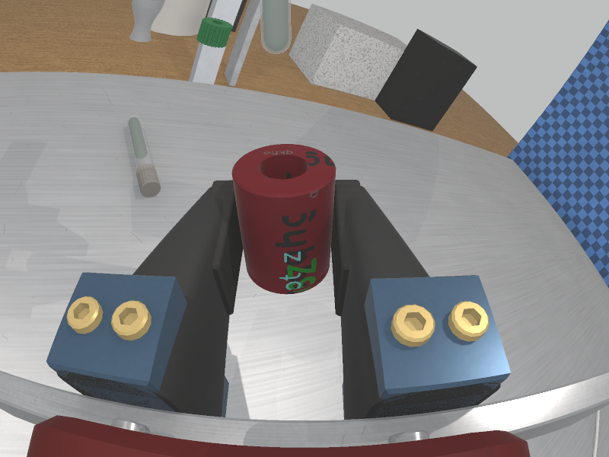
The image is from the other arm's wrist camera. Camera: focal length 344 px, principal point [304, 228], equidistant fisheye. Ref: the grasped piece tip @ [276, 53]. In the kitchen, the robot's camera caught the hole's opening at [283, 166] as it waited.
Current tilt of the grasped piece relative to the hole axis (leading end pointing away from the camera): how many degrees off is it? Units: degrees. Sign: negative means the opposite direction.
0

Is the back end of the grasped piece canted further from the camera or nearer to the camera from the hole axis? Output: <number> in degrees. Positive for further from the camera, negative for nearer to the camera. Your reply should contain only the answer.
0

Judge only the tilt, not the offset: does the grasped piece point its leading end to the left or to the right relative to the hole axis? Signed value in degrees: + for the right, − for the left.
0

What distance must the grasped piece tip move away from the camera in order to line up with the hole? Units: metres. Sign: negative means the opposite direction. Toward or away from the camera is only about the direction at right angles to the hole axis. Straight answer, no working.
-0.0316

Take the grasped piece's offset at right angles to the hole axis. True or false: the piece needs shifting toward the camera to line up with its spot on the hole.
True

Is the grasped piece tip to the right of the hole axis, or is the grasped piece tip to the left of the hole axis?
Left

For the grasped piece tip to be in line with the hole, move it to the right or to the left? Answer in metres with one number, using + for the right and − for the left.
0.0008

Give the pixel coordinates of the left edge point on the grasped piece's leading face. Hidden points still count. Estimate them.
[269, 53]

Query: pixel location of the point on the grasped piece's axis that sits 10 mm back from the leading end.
[275, 19]

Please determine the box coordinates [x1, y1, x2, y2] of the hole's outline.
[259, 154, 308, 179]

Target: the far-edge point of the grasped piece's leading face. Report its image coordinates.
[276, 52]

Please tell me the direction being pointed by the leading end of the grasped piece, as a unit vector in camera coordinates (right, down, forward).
[0.00, 0.76, 0.65]

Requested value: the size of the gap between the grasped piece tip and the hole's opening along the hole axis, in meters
0.0195 m

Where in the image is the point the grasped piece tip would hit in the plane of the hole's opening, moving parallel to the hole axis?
[278, 115]

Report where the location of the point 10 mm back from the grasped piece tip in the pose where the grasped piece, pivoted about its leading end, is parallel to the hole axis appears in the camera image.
[275, 19]

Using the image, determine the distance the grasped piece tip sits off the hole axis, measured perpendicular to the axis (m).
0.0316 m
